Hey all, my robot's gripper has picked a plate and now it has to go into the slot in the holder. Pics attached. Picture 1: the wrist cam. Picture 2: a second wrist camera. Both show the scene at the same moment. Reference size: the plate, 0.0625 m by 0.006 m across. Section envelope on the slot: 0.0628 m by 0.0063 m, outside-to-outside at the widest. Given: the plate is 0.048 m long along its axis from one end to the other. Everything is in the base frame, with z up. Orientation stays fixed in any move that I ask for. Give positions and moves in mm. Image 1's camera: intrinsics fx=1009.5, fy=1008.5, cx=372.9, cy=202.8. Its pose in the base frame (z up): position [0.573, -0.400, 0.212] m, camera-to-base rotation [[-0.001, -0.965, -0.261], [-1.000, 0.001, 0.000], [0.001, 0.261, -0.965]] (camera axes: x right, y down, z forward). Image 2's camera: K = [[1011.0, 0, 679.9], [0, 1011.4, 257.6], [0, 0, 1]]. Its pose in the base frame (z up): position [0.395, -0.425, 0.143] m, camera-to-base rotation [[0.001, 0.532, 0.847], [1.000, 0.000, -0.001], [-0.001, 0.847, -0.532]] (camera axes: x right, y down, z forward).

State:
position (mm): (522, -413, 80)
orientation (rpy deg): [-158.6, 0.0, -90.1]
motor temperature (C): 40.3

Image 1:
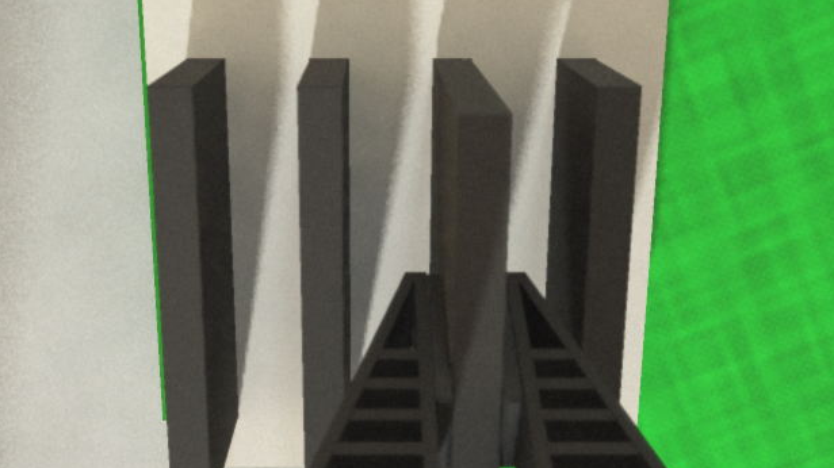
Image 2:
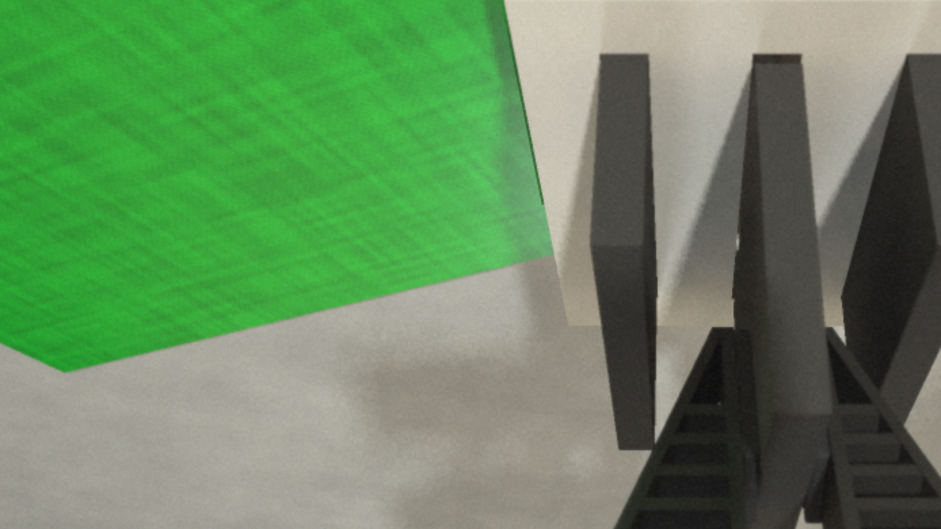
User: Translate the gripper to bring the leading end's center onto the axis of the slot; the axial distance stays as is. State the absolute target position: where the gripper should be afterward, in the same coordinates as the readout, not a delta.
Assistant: (522, -413, 80)
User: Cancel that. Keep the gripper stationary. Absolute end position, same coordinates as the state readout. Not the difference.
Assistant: (522, -413, 80)
